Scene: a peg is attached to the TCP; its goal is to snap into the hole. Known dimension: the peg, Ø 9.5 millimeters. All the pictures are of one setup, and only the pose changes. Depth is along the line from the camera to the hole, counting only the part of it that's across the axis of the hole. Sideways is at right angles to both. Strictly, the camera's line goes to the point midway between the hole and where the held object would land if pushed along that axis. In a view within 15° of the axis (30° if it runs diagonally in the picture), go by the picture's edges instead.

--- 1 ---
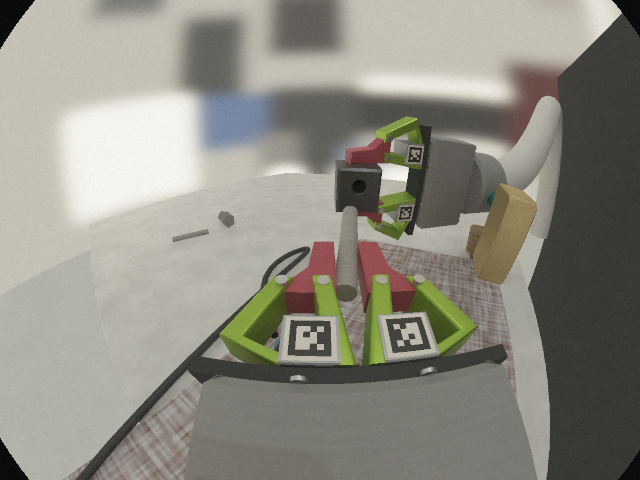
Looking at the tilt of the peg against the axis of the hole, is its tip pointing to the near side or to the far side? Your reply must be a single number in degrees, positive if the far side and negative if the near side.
3

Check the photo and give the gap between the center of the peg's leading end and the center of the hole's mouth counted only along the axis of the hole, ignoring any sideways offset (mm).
15.0

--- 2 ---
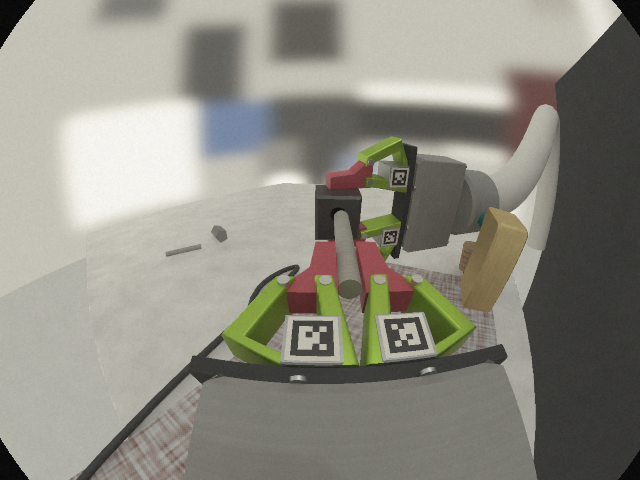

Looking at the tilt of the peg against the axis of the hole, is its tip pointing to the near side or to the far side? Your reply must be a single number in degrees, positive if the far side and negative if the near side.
3

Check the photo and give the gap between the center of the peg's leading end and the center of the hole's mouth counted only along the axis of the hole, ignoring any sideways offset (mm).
2.5

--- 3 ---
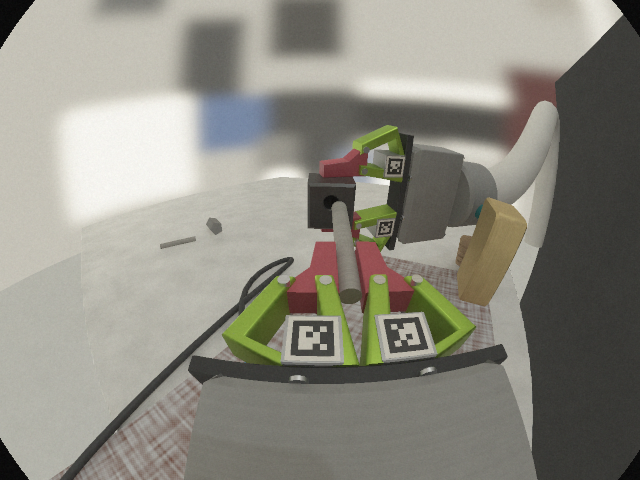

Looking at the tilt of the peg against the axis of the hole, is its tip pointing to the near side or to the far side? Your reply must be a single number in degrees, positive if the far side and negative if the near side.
-4

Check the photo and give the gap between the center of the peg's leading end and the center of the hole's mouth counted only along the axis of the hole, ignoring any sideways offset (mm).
2.4

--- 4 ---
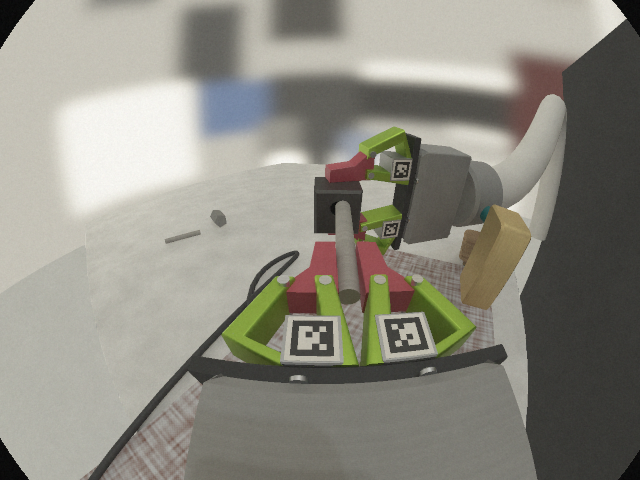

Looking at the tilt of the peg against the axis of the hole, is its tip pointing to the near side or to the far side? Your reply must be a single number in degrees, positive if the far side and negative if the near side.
0

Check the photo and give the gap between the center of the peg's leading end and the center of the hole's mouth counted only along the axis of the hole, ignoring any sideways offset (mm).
0.4

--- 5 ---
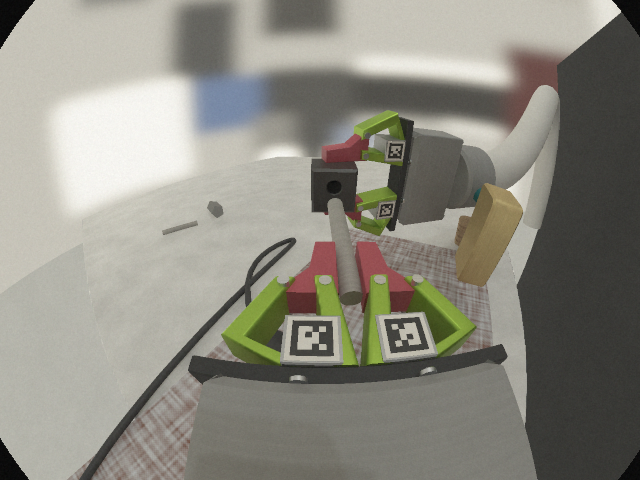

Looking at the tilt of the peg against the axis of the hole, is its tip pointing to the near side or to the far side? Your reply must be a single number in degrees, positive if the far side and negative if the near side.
-2

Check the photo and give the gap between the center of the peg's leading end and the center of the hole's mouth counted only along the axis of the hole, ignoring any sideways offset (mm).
12.0

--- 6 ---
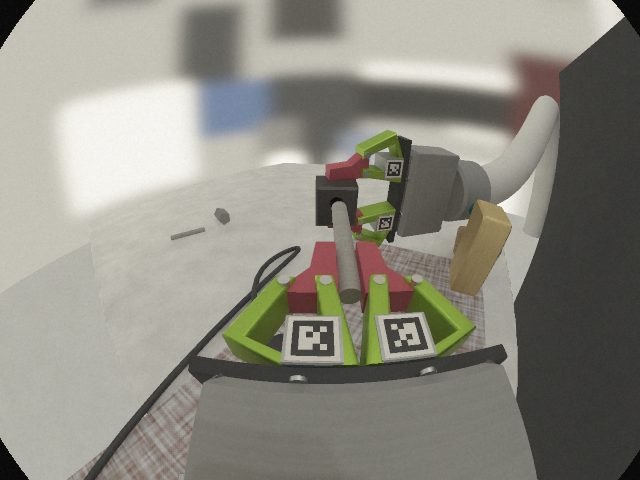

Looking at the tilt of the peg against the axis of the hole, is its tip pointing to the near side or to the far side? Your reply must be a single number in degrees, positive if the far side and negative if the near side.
0

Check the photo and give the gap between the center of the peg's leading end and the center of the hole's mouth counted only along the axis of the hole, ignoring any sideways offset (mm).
18.9

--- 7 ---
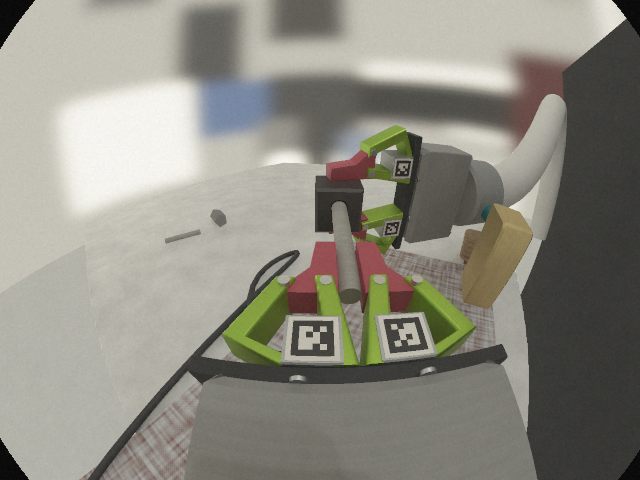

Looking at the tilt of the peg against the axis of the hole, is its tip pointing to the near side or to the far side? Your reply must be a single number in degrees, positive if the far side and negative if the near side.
0

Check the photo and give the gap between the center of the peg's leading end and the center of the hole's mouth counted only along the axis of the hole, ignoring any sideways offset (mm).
0.1

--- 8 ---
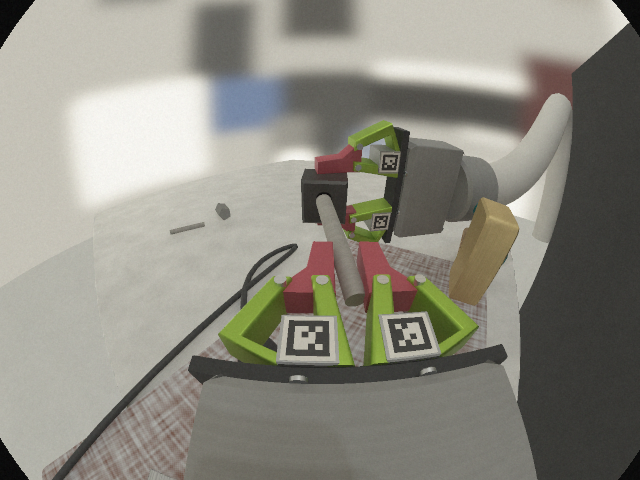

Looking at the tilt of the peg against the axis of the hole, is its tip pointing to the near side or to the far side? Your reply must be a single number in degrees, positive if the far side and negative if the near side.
-5

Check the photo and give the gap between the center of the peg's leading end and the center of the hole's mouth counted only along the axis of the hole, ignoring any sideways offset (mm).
9.5
